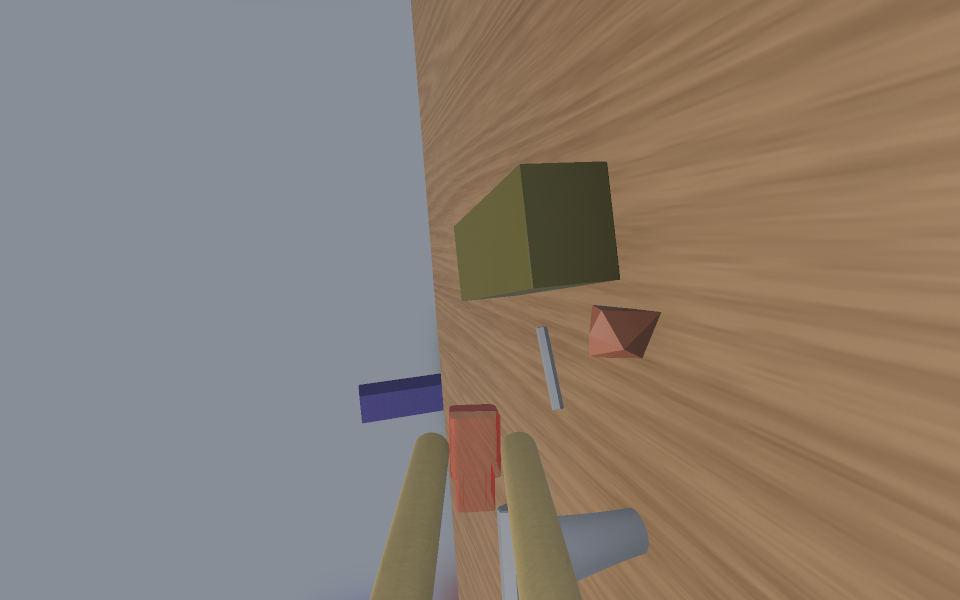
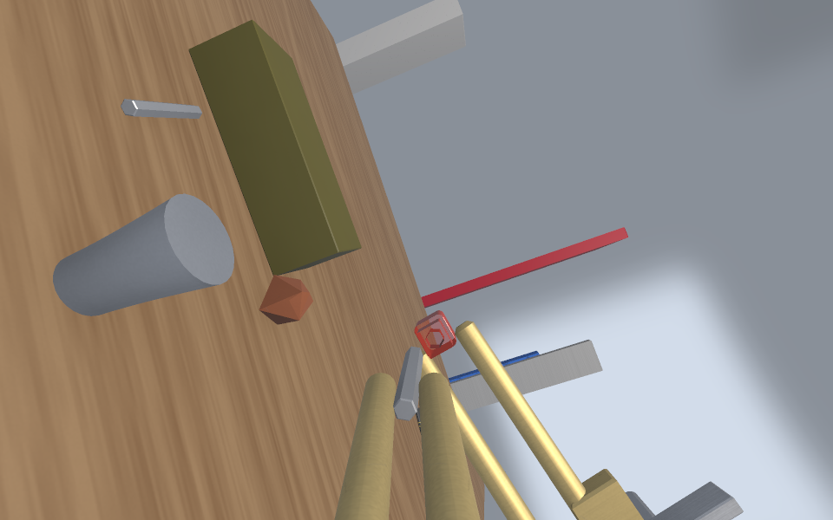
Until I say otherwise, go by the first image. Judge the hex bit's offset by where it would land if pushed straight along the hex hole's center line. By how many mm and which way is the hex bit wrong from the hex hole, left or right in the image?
8.7 mm right
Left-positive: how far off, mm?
-8.7 mm
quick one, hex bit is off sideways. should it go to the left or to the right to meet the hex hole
to the left
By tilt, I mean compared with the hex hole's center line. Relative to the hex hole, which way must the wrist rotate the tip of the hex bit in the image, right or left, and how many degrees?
Right, 3 degrees
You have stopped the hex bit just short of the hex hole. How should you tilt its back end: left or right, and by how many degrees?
Left, 3°
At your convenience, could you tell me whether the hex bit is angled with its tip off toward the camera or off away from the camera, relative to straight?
Away
